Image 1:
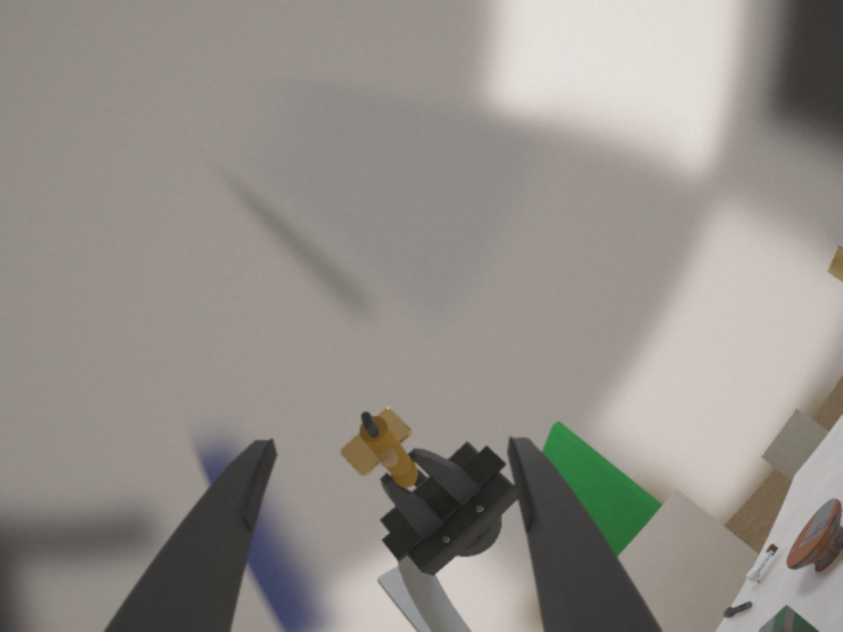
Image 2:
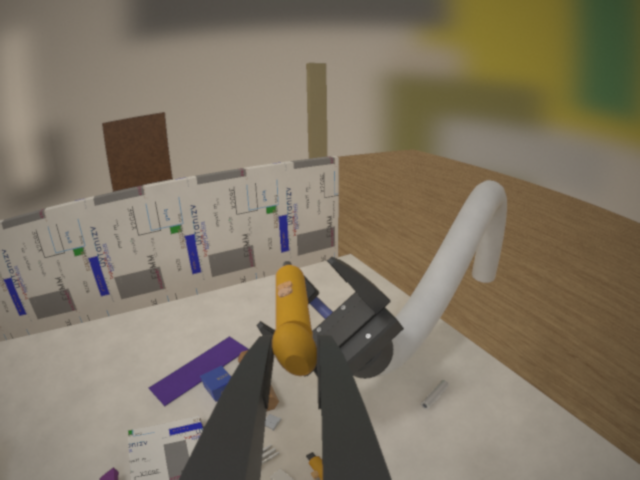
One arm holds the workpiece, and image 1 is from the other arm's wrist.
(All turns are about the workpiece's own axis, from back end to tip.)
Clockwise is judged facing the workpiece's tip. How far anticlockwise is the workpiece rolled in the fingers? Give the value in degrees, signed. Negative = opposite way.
-20
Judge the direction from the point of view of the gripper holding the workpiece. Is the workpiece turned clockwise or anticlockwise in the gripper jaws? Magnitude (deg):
anticlockwise, 20°
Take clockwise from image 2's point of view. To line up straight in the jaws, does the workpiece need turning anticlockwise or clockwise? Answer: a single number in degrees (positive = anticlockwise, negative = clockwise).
-20
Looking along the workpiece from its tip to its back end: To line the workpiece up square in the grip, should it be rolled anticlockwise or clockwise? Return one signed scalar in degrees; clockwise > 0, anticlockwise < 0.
-20
